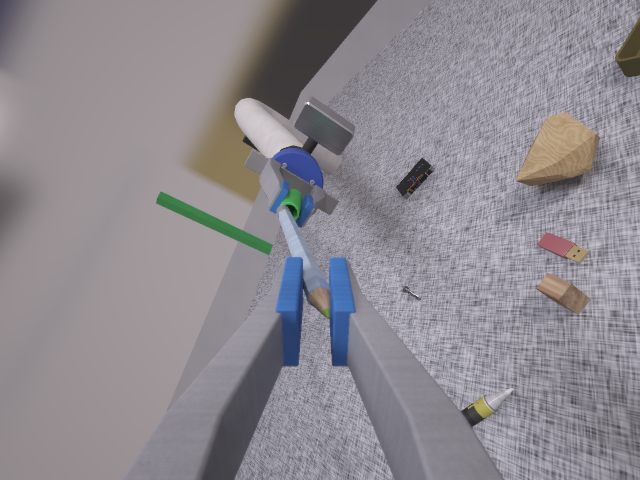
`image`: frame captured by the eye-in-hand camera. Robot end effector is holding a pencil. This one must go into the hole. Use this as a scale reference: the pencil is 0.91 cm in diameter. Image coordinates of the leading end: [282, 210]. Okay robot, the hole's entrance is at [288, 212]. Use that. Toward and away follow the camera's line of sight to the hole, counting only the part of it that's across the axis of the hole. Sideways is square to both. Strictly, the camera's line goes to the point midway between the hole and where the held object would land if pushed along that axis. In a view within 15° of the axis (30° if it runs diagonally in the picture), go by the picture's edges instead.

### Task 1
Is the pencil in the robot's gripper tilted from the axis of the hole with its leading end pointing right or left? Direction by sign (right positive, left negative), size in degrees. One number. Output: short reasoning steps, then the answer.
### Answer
Leading end at [282, 210]
50 mm back along its center line: [291, 231]
If it were straight, that would be at [273, 233]
The difference has a component of 16.1 px right
At about 1.76 px/mm, that's 16.1 / 1.76 = 9.1 mm
Its rear end leans asin(9.1 / 50) = 10° that way, so its leading end points left
Answer: -10

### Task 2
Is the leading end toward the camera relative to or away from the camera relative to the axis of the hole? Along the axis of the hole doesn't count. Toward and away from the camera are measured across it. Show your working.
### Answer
Leading end at [282, 210], hole at [288, 212]
Gap along the axis ≈ 6.4 mm
Pushed straight in, it lands at [283, 208]
Its miss has a component of 2.1 px toward the camera
Scale that way ≈ 1.3 px/mm
Offset = 2.1 / 1.3 = 1.6 mm
Answer: toward

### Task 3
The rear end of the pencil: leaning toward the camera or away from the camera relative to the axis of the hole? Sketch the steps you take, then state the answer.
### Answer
Leading end at [282, 210]
50 mm back along its center line: [291, 231]
If it were straight, that would be at [273, 233]
The difference has a component of 6.9 px toward the camera
At about 1.65 px/mm, that's 6.9 / 1.65 = 4.2 mm
Its rear end leans asin(4.2 / 50) = 5° that way, so its leading end points away from the camera
Answer: toward

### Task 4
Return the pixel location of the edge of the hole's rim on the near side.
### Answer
[291, 205]

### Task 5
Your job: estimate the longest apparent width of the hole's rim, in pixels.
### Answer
17 px

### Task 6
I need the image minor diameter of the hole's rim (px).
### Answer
16 px

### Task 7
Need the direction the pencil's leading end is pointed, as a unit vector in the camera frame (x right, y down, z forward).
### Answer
[-0.21, -0.32, 0.92]
